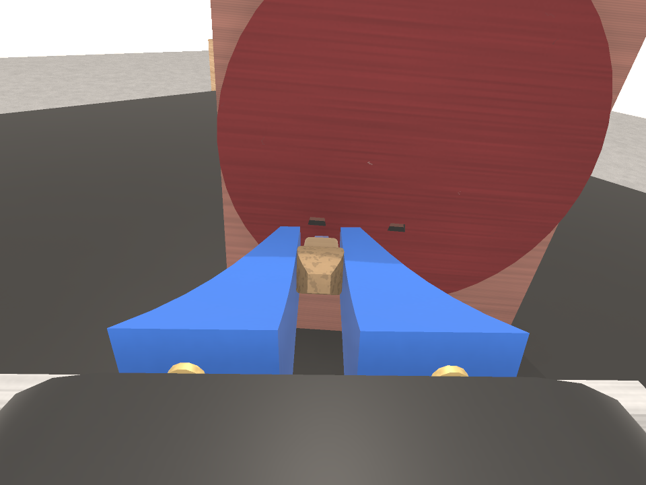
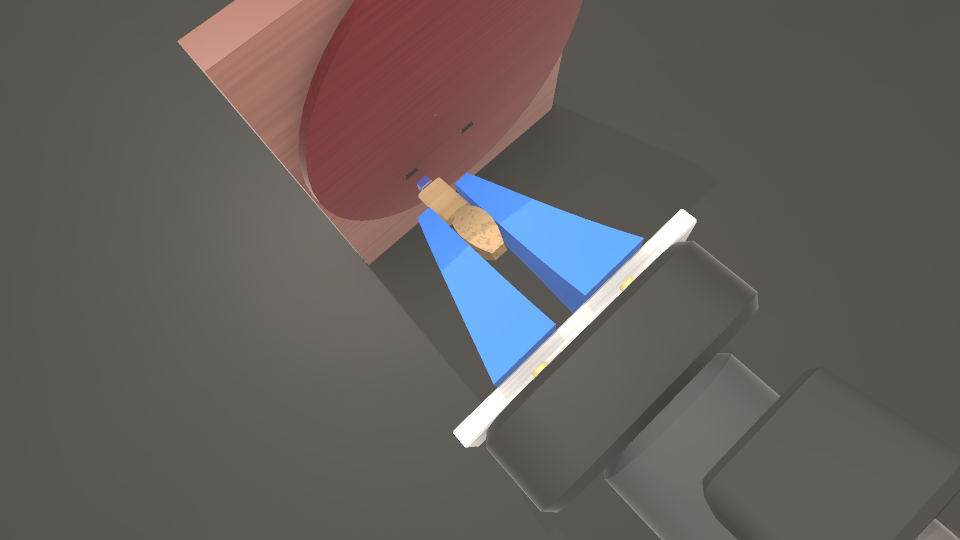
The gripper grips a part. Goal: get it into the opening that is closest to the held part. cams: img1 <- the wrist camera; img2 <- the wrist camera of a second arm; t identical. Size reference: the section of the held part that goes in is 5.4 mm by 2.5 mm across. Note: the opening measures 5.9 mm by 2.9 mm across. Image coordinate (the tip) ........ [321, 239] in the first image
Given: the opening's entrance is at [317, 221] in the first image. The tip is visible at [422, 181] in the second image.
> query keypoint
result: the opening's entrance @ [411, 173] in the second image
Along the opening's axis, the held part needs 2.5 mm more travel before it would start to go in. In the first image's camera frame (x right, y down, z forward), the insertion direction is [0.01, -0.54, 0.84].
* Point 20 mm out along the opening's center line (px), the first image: [315, 256]
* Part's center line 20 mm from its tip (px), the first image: [320, 255]
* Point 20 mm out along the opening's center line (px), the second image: [450, 212]
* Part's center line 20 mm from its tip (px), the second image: [455, 211]
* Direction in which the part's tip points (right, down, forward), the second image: [-0.61, -0.59, 0.53]
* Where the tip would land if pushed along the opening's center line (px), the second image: [417, 176]
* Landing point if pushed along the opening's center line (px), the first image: [321, 235]
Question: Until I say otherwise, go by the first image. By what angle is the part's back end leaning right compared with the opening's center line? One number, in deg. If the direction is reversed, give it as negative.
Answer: -0.7
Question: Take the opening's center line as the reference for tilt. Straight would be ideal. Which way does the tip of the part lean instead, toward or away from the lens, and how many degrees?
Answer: Away from the lens, 19.6°
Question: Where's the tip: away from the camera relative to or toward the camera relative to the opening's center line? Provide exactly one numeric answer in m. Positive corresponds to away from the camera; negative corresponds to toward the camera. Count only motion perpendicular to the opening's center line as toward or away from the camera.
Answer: 0.0053
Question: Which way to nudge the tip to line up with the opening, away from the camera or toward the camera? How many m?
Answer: Toward, 0.0053 m
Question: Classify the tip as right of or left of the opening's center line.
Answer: Right
